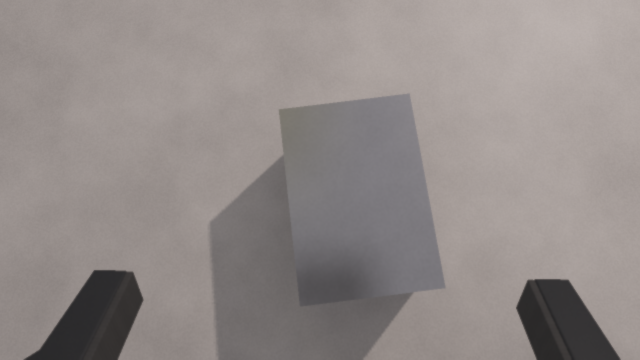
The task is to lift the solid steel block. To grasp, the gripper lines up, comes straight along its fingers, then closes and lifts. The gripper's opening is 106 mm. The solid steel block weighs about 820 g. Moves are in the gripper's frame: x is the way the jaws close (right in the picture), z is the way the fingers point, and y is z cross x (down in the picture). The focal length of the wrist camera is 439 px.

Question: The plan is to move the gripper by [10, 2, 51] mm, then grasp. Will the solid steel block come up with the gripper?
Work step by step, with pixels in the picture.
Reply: Open fingertips: [214, 181] and [498, 186]
Their height above the table: 11 mm
Way in: clear.
The fingers overlap it by 52 mm from their tips.
Width at the pads: 46 mm
Once gripped, the pads press on it head-on.
Weight: about 820 g
Center of mass: [353, 206]
The pads can hold that.
Answer: Yes

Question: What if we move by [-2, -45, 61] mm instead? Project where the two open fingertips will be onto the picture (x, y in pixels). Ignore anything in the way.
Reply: [165, 49] and [489, 52]

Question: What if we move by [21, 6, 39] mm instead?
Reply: [240, 212] and [539, 217]

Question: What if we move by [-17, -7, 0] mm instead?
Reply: [70, 267] and [462, 275]

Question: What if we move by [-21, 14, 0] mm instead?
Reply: [80, 315] and [434, 323]
